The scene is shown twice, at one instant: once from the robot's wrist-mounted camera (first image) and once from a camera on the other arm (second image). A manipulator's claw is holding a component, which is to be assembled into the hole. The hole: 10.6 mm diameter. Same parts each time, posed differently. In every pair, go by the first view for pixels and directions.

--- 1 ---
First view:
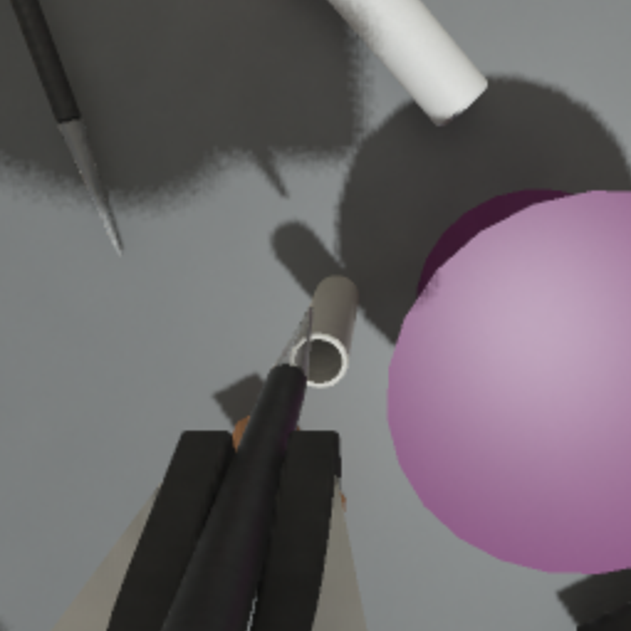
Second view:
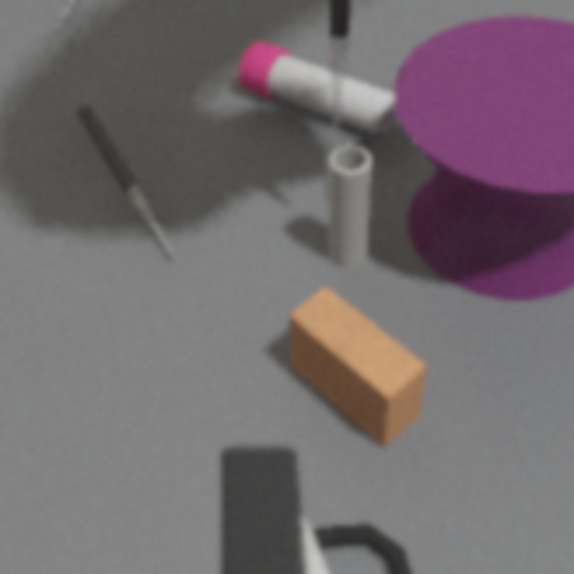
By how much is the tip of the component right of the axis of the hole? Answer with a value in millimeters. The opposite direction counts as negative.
-5.2
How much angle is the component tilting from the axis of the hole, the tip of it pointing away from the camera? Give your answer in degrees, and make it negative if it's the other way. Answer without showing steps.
2.5
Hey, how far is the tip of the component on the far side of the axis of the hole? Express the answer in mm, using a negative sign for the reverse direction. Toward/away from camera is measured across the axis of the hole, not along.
-11.4
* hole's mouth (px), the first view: (318, 361)
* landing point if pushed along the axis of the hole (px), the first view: (311, 308)
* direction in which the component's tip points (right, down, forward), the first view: [-0.03, -0.24, 0.97]

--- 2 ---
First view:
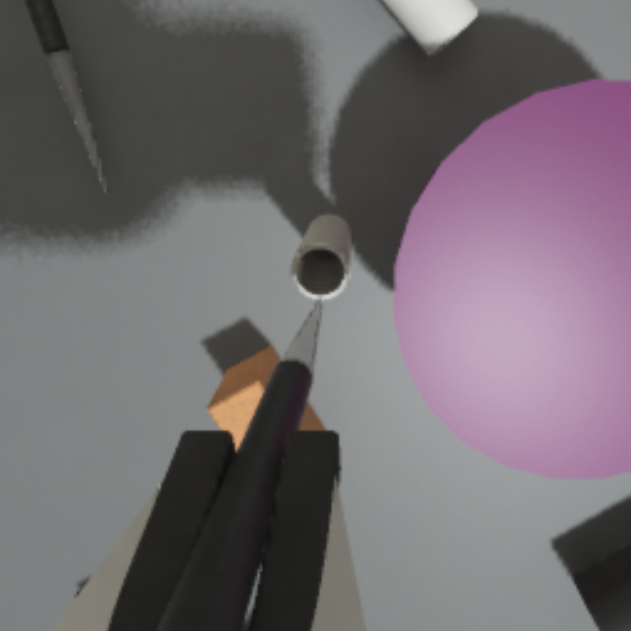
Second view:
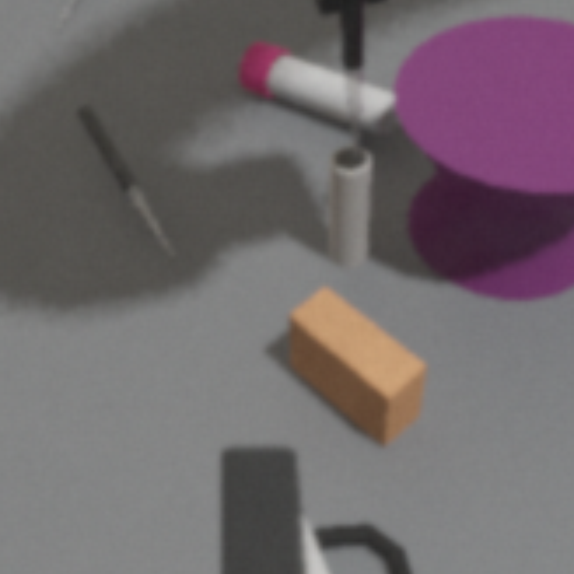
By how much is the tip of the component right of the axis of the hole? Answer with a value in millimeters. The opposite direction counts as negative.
0.2
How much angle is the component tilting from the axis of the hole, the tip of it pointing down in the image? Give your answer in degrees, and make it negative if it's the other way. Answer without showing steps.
-2.5
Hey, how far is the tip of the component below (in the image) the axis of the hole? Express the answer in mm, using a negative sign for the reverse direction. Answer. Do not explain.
5.0
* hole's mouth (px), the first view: (320, 272)
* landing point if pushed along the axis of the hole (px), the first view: (322, 294)
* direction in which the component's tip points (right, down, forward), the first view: [0.00, -0.27, 0.96]

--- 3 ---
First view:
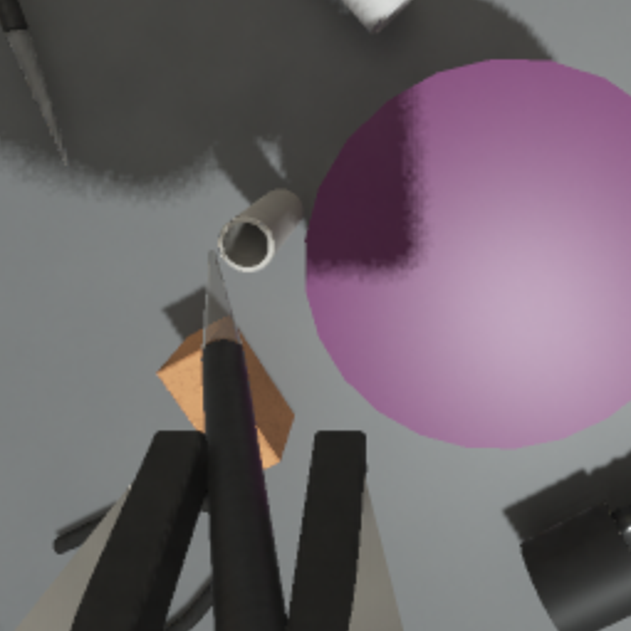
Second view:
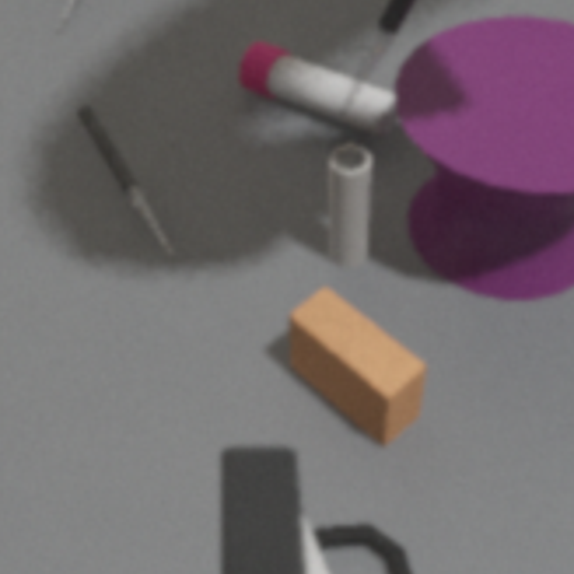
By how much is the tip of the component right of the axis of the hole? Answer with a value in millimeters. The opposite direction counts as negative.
-2.9
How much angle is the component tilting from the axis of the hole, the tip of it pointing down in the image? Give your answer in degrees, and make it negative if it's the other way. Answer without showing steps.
-10.8
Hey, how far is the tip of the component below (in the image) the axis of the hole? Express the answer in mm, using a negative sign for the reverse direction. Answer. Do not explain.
-2.3
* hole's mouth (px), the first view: (245, 245)
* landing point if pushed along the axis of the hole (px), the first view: (232, 235)
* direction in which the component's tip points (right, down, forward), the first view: [-0.29, -0.43, 0.85]

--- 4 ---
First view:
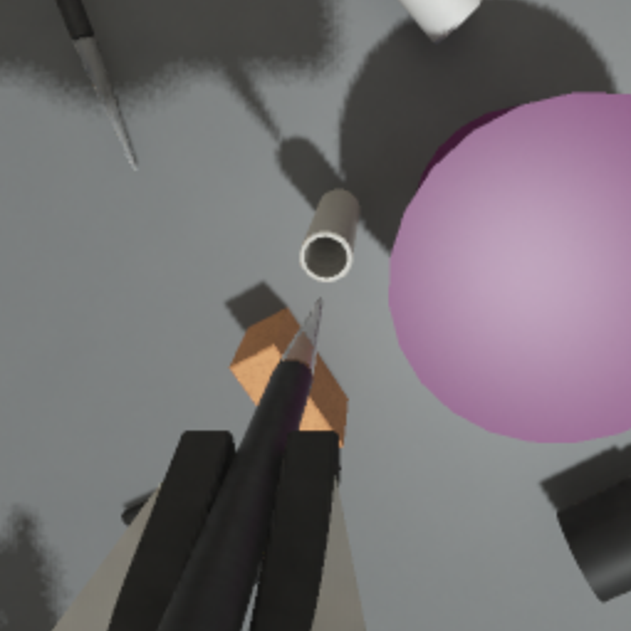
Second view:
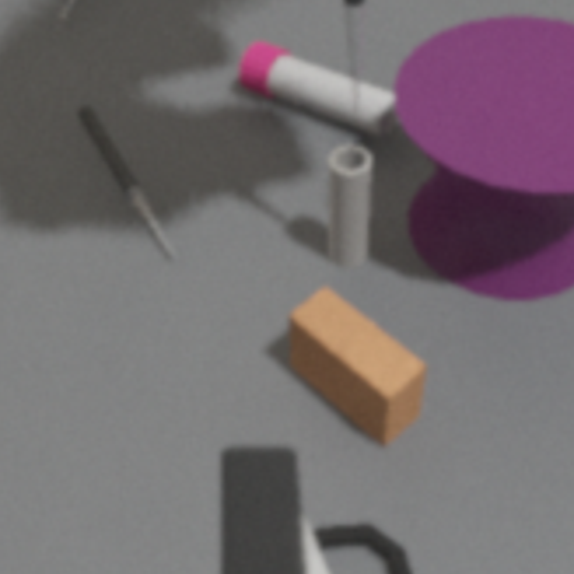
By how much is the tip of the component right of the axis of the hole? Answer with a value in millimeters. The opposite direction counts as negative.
1.4
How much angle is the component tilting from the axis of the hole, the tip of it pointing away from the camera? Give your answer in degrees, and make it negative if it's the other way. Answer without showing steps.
4.3
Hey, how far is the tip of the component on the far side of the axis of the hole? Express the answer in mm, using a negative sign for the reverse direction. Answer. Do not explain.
2.2
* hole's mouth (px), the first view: (325, 257)
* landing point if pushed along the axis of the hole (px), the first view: (329, 267)
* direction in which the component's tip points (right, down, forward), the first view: [0.00, -0.27, 0.96]
